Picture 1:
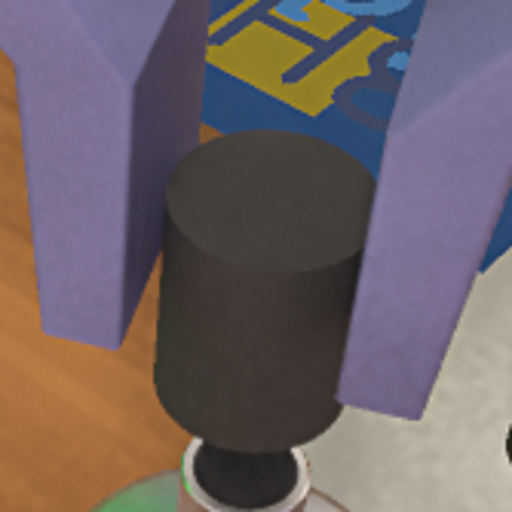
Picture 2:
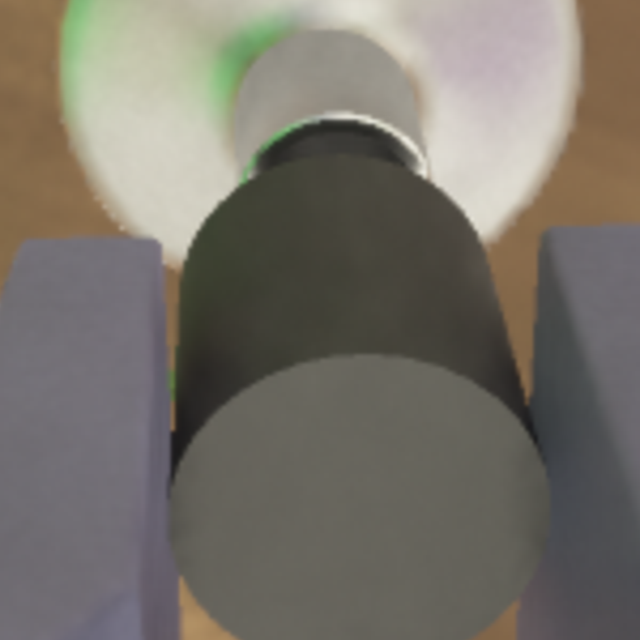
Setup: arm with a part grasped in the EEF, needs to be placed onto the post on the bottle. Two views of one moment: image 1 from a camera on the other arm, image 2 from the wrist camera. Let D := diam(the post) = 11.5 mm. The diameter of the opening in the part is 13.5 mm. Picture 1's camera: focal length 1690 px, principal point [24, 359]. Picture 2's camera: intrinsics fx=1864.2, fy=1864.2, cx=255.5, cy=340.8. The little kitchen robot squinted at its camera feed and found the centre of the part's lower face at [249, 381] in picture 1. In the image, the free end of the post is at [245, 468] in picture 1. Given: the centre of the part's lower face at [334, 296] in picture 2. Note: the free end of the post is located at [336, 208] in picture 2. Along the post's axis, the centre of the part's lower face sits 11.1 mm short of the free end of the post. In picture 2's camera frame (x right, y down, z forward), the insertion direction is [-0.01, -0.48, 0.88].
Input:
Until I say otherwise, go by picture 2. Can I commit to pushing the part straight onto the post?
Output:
Yes. It's lined up and straight, so push it straight on.
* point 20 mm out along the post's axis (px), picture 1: [267, 310]
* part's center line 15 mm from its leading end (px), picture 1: [266, 252]
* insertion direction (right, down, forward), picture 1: [0.01, 0.68, 0.73]
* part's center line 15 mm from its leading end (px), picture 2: [351, 450]
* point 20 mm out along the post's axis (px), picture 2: [358, 384]
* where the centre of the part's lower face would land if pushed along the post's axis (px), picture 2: [325, 206]
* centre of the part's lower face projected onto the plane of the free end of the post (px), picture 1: [238, 465]
